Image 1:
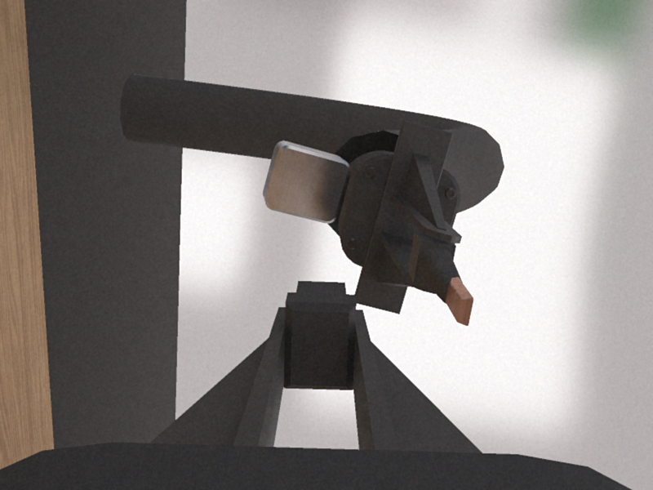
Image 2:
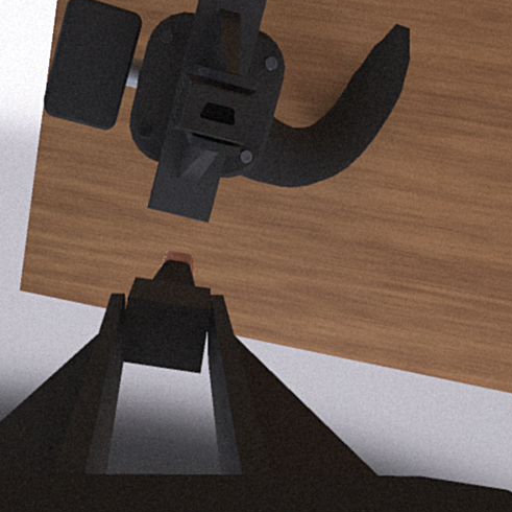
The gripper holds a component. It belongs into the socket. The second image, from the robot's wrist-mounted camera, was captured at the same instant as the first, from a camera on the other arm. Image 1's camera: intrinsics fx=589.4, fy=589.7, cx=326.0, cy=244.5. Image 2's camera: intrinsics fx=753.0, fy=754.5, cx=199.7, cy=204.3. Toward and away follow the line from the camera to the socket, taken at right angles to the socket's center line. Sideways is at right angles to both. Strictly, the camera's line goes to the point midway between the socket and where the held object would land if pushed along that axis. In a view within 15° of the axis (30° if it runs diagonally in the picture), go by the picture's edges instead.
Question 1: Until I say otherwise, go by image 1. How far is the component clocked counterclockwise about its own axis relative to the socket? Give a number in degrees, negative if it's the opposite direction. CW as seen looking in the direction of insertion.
6

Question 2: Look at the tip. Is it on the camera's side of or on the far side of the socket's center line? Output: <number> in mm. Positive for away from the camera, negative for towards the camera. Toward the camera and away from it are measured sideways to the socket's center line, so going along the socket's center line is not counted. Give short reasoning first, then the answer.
Tip at x=465, y=311, socket at x=320, y=312
Gap along the axis ≈ 1.5 mm
Pushed straight in, it lands at x=466, y=313
Its miss has a component of 50.0 px away from the camera
Scale that way ≈ 4.03 px/mm
Offset = 50.0 / 4.03 = 12.4 mm
Answer: 12.4

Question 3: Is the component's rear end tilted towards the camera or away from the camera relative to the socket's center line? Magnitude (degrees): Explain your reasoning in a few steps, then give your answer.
Tip at x=465, y=311
50 mm back along its center line: x=429, y=256
If it were straight, that would be at x=429, y=264
The difference has a component of 7.8 px towards the camera
At about 3.0 px/mm, that's 7.8 / 3.0 = 2.6 mm
Its rear end leans asin(2.6 / 50) = 3° that way, so its tip points away from the camera
Answer: Towards, 3°

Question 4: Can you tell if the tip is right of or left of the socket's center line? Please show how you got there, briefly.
Tip at x=465, y=311, socket at x=320, y=312
Gap along the axis ≈ 1.5 mm
Pushed straight in, it lands at x=466, y=313
Its miss has a component of 136.6 px right
Scale that way ≈ 4.22 px/mm
Offset = 136.6 / 4.22 = 32.4 mm
Answer: Right
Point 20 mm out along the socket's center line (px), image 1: x=321, y=289
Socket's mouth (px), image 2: x=218, y=113
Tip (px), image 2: x=178, y=258
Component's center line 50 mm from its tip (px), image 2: x=165, y=329
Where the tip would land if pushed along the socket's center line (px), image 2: x=178, y=256

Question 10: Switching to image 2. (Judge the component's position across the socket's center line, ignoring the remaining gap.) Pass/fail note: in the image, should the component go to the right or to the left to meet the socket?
To the right

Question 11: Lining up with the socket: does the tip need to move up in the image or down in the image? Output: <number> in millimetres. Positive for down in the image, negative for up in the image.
-33.4

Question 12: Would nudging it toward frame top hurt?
No
